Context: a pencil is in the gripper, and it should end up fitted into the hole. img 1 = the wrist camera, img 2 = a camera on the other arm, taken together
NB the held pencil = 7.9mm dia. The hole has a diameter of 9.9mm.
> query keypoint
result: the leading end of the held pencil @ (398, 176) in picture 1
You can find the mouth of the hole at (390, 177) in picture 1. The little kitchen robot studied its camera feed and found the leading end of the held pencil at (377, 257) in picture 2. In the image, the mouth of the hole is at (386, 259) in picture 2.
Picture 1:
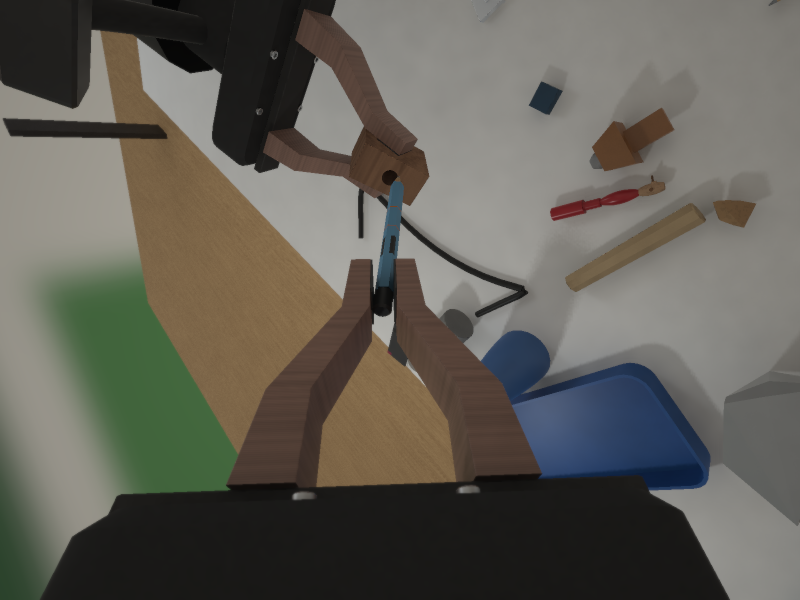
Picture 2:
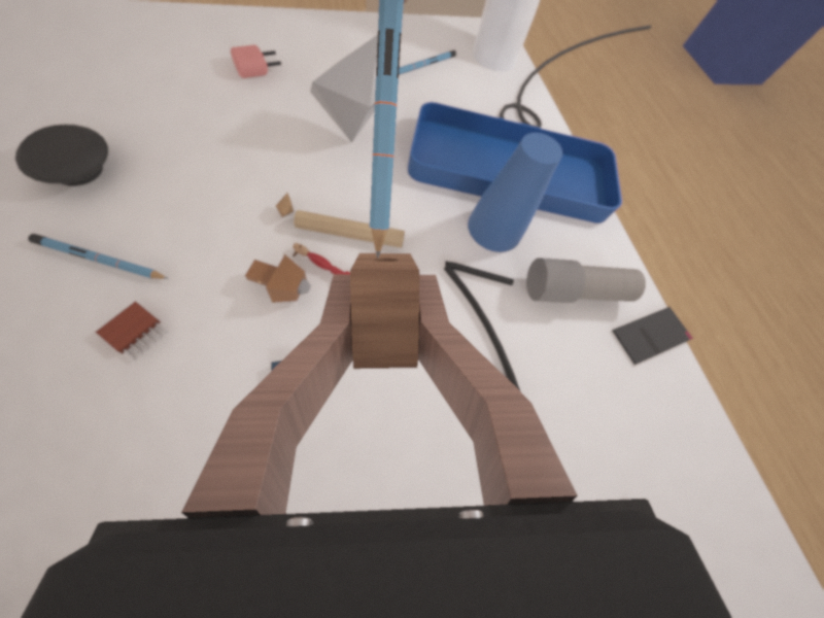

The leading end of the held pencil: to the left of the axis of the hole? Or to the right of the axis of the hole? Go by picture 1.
Right
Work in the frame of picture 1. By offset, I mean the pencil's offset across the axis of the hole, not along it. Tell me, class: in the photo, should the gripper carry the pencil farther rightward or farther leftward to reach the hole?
It should carry it farther leftward.
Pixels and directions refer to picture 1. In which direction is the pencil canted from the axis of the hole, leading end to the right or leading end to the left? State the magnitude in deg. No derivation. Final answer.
6° right
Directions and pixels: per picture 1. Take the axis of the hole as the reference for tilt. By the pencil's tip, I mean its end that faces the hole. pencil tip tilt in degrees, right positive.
6
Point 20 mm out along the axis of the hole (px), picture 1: (390, 194)
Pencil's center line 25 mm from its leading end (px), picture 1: (395, 198)
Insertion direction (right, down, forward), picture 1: [-0.04, -0.71, 0.70]
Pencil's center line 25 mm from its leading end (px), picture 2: (381, 193)
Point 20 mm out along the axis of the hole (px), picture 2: (385, 207)
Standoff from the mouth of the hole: 0 mm
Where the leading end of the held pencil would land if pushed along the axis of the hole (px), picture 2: (377, 258)
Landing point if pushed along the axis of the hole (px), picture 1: (398, 176)
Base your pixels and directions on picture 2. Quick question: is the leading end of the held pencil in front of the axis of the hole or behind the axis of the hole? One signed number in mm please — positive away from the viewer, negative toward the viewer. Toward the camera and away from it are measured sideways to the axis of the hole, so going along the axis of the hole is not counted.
4
